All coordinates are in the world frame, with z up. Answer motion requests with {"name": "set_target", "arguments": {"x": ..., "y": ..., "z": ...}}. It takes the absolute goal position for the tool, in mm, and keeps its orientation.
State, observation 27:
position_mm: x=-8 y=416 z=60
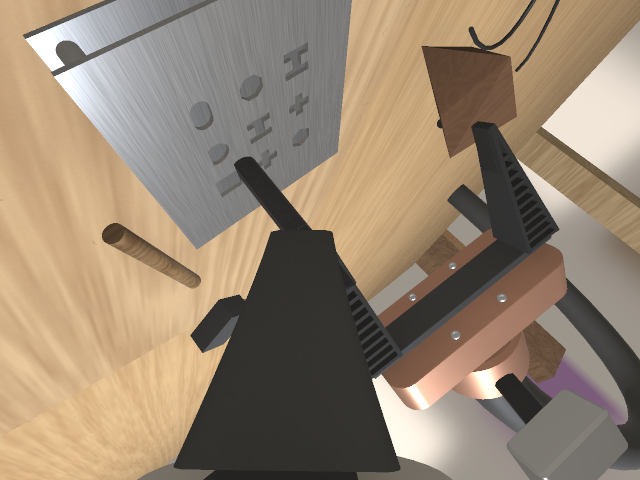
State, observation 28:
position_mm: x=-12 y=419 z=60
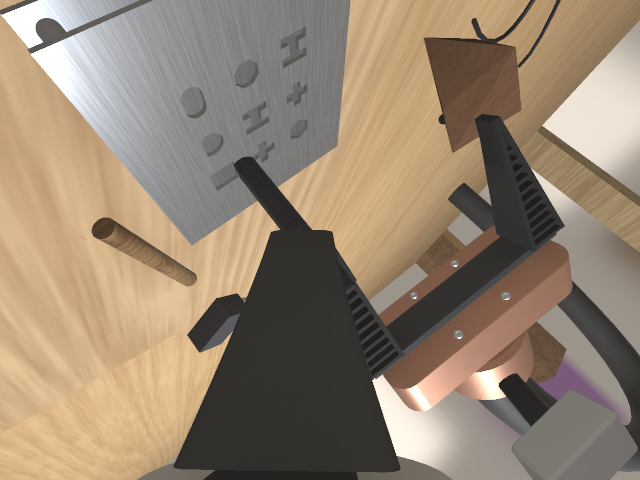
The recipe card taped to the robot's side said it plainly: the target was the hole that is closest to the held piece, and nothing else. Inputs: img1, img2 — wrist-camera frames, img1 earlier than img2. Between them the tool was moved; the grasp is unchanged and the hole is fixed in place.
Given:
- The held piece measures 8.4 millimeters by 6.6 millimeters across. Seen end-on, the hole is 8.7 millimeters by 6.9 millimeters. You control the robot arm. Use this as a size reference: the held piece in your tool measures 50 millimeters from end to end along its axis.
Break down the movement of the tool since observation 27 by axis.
x=-4 y=3 z=0
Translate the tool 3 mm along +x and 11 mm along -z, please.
{"name": "set_target", "arguments": {"x": -9, "y": 419, "z": 49}}
